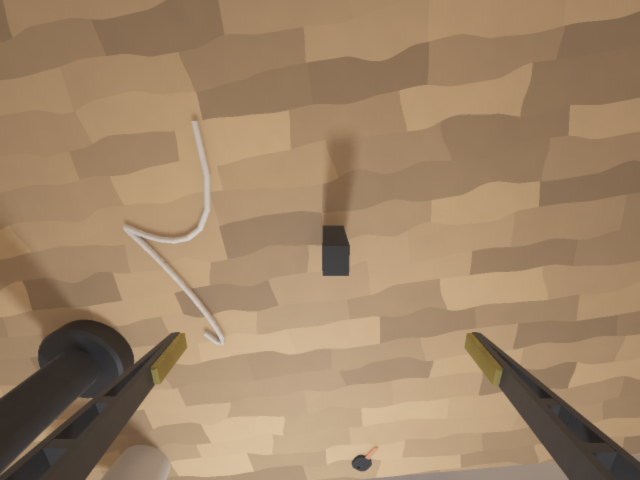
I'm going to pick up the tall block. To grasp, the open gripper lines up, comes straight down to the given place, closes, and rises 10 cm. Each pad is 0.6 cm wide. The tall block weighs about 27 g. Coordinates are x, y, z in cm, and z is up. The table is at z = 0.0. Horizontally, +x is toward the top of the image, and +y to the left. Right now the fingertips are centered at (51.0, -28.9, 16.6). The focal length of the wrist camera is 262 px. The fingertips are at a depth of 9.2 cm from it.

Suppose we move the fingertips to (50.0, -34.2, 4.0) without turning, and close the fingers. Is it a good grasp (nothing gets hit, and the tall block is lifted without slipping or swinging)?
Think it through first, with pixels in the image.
Open fingertips: (328, 251) and (448, 251)
Their height above the table: 4.0 cm
Way in: a finger hits the tall block at (328, 265).
Answer: No
